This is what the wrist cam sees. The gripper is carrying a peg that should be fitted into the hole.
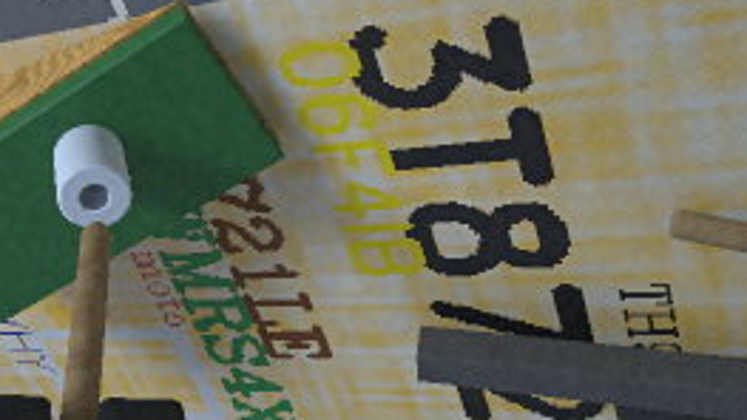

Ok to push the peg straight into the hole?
No. Swing the peg's back end 7 deg right, pivoting on its tip. Shift the peg 1 mm to the near side. Then guide it straight in.
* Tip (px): (97, 227)
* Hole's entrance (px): (94, 197)
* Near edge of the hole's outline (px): (92, 184)
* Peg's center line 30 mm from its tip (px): (84, 359)
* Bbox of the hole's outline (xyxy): [79, 184, 110, 210]
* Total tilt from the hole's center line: 7 deg
